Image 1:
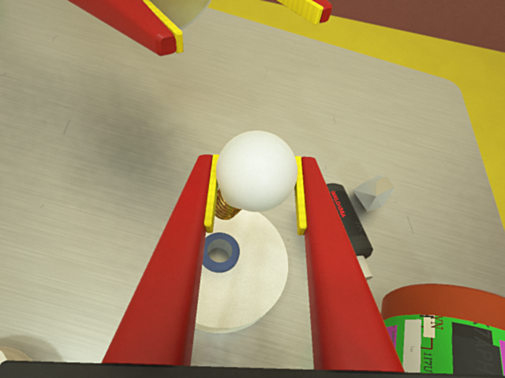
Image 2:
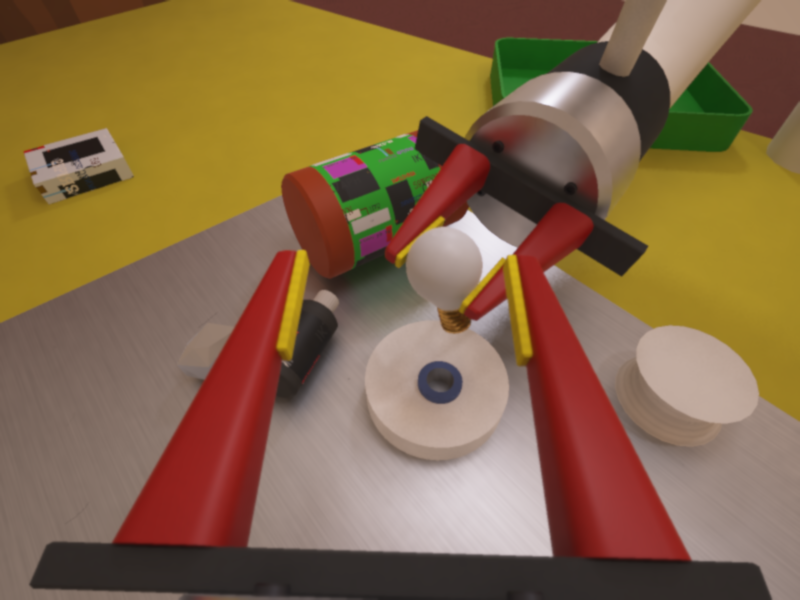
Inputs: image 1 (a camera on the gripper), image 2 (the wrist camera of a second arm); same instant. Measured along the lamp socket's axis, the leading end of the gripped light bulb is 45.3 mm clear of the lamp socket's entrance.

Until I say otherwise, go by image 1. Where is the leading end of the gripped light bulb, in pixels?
(222,207)
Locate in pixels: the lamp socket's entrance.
(219,250)
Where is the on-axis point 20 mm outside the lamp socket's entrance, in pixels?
(223,234)
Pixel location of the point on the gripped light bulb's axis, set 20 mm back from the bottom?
(246,182)
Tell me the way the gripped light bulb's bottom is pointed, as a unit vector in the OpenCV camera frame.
[-0.48, 0.47, 0.74]
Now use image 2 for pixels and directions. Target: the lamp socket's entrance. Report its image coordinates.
(440,379)
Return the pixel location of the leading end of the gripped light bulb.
(456,324)
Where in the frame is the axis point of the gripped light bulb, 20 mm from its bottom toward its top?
(447,282)
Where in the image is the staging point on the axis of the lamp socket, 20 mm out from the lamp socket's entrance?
(443,356)
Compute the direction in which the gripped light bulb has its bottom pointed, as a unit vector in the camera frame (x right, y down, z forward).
[0.23, 0.77, 0.59]
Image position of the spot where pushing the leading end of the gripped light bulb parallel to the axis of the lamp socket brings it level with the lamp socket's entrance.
(445,382)
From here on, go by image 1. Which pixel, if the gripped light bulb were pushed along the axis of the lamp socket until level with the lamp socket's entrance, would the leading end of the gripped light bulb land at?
(214,250)
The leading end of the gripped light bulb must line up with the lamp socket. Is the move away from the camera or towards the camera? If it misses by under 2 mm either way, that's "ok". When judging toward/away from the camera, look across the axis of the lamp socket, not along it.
ok
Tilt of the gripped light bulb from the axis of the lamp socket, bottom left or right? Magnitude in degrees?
18° left
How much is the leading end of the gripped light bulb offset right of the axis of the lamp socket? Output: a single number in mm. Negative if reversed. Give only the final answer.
-2.9
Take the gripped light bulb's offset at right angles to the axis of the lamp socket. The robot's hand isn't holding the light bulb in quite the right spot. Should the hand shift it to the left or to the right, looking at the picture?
It should shift it to the right.
